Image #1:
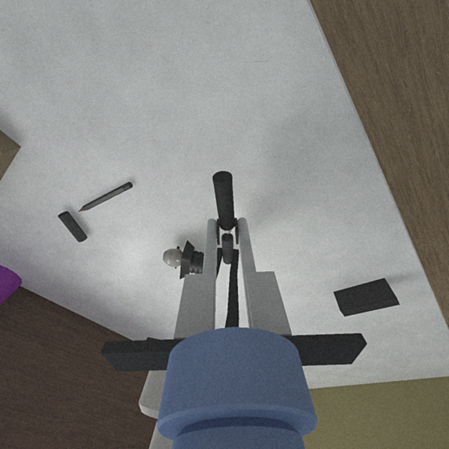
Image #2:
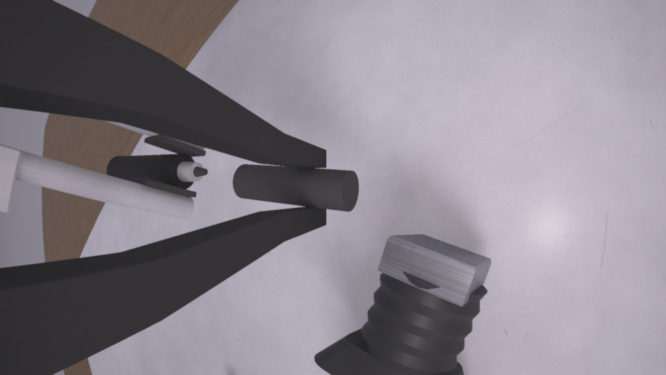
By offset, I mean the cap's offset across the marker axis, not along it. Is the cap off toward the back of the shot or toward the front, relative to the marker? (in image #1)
Toward the back
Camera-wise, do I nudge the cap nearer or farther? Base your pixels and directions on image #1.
nearer
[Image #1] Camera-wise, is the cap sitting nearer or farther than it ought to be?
farther
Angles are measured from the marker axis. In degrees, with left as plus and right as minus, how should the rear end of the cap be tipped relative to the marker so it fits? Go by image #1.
-3°
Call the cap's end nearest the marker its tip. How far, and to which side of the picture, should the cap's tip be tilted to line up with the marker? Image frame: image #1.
3° to the left
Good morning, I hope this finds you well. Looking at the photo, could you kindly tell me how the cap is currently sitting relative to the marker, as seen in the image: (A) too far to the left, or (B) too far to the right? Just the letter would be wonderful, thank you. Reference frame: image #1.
A
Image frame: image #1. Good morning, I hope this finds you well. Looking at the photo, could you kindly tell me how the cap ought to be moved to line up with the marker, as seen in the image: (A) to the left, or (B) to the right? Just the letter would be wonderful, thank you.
B
